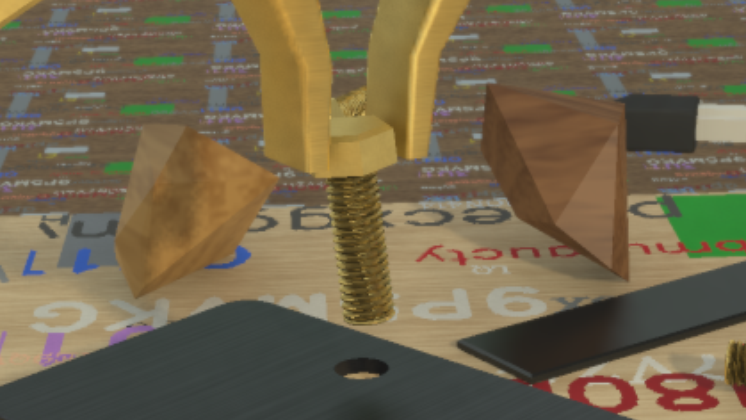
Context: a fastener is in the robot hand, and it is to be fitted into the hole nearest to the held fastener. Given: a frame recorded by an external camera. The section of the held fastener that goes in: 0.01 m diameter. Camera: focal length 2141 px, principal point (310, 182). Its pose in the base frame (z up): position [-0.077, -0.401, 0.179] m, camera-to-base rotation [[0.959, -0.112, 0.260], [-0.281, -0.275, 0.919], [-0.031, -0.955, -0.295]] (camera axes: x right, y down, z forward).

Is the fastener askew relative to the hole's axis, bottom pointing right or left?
Right
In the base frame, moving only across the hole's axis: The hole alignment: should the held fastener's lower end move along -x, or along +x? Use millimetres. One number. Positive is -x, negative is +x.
1.6
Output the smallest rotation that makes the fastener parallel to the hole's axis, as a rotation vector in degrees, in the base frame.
[3, 5, 0]
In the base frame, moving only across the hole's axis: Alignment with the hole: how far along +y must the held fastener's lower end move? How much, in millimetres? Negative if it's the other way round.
0.4
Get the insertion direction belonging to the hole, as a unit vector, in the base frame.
[0.00, 0.00, -1.00]
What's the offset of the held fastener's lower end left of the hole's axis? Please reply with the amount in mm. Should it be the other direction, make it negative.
-1.7
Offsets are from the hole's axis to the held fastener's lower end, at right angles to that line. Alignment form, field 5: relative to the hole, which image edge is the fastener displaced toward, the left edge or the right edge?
Right edge
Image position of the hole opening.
(361, 368)
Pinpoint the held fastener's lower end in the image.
(369, 317)
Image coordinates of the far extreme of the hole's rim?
(361, 357)
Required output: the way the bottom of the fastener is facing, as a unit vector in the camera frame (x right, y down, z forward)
[0.13, 0.96, 0.26]
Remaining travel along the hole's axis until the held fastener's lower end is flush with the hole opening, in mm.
10.1 mm
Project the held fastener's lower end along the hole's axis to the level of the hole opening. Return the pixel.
(370, 367)
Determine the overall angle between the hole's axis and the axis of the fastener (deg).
6°
